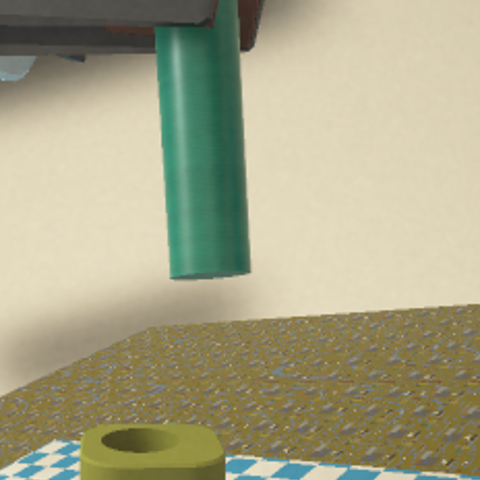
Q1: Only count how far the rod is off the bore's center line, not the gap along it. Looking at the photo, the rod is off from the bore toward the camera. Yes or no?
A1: No
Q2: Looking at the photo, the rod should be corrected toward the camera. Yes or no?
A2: Yes
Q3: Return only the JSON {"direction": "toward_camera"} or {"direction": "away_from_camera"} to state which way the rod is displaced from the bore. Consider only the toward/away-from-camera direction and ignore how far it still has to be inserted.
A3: {"direction": "away_from_camera"}
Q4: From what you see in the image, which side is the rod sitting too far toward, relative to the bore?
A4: The right
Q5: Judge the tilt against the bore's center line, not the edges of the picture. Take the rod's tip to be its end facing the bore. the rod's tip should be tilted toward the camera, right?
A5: no
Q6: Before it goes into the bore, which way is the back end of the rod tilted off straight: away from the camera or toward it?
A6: The back end is tilted 11° away from the camera.
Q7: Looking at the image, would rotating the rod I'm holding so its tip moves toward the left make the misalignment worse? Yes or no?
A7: No
